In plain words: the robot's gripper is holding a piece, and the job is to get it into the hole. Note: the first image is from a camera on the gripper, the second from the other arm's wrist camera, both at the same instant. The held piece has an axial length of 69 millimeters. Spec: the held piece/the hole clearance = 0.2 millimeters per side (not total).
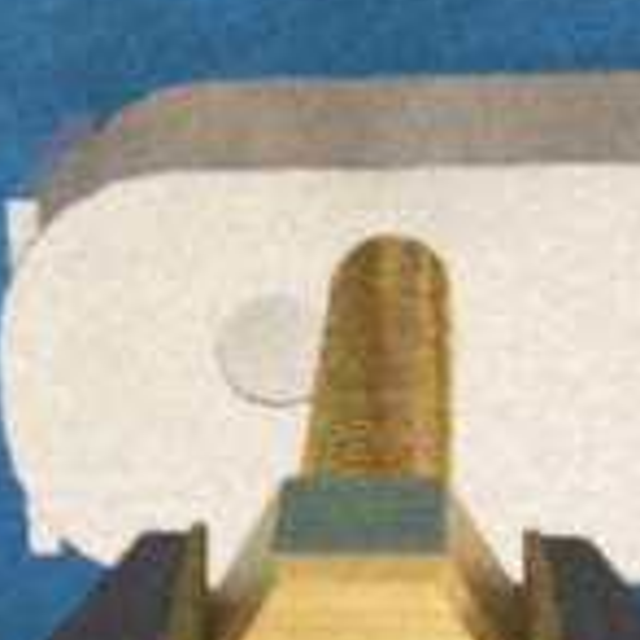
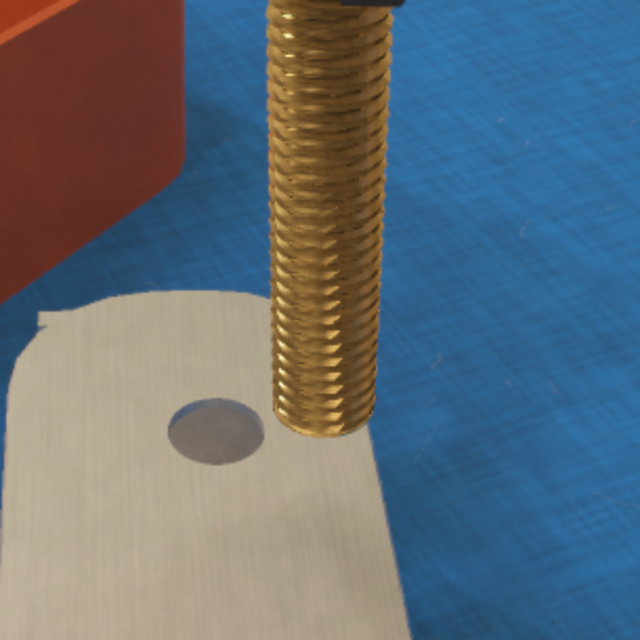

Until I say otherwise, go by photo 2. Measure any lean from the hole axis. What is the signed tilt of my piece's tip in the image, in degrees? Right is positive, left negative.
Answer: 3°
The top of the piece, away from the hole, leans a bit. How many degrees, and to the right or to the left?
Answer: 3° to the left
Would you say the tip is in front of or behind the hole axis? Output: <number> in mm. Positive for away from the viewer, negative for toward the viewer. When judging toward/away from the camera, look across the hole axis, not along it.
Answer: -10.7
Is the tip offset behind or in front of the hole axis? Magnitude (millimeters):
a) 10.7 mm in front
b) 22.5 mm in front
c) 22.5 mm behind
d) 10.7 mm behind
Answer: a
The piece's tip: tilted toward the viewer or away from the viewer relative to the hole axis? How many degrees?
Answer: 1° toward
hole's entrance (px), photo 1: (277, 351)
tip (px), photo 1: (391, 290)
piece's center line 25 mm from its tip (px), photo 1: (382, 401)
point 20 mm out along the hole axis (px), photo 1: (264, 427)
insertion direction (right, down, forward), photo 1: [0.03, -0.25, 0.97]
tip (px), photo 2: (323, 406)
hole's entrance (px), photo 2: (216, 430)
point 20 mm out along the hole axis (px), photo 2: (217, 305)
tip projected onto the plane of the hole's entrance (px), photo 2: (316, 495)
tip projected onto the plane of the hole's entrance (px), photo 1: (392, 244)
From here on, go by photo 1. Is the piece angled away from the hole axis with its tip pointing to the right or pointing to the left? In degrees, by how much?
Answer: 1° right
